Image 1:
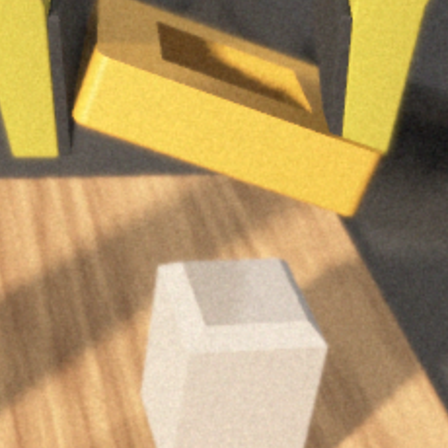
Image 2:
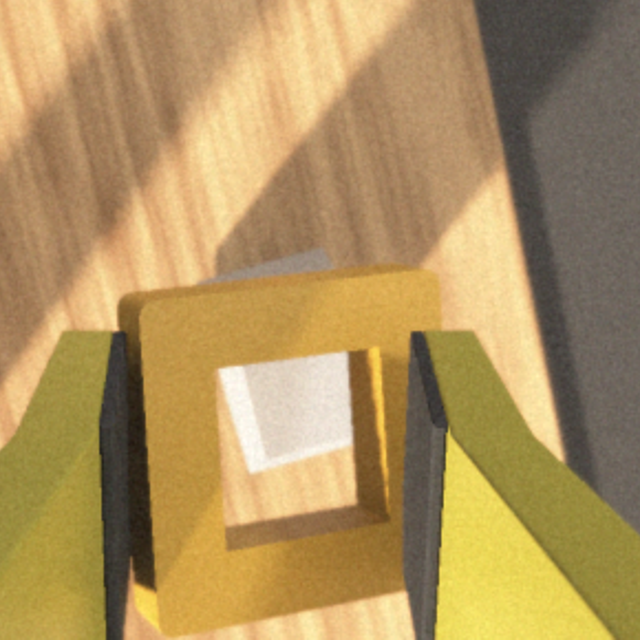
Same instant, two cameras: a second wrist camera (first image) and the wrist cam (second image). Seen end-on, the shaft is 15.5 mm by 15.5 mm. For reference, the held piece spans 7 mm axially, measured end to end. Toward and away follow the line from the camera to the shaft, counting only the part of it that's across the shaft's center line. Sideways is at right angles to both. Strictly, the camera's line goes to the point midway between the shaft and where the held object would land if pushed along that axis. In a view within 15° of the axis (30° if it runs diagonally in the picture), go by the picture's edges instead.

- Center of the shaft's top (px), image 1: [243, 290]
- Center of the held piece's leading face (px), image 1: [207, 126]
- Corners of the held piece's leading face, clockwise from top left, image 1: [78, 44], [314, 129], [356, 221], [71, 122]
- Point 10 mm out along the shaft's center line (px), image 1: [257, 216]
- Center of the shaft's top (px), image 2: [306, 397]
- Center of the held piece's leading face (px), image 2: [273, 432]
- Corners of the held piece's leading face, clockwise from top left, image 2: [114, 293], [403, 261], [421, 560], [134, 616]
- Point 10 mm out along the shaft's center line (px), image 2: [324, 439]
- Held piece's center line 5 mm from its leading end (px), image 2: [295, 443]
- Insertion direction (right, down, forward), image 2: [-0.13, -0.23, 0.97]
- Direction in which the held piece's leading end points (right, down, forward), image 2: [-0.36, 0.01, 0.93]
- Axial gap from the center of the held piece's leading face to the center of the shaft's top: 0.0175 m
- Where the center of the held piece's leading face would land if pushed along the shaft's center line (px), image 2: [247, 359]
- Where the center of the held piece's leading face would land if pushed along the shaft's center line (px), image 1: [186, 260]
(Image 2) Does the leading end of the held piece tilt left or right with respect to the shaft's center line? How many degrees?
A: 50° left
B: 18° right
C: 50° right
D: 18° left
D
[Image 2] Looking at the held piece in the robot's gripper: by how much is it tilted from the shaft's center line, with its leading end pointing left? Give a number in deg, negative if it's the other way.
18
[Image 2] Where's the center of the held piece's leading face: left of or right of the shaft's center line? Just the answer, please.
Left
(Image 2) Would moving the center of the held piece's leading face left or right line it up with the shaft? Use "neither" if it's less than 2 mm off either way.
Right
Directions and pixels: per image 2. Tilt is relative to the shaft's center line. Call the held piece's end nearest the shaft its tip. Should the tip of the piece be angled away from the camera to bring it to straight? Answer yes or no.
no
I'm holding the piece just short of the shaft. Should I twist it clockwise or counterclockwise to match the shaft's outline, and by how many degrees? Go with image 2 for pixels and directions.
Counterclockwise, 13 degrees.
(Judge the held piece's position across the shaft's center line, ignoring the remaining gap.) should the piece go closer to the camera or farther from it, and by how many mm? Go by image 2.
farther from the camera, 6.6 mm
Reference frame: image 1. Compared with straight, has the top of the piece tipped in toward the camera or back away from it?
It has tipped 14 degrees back away from the camera.
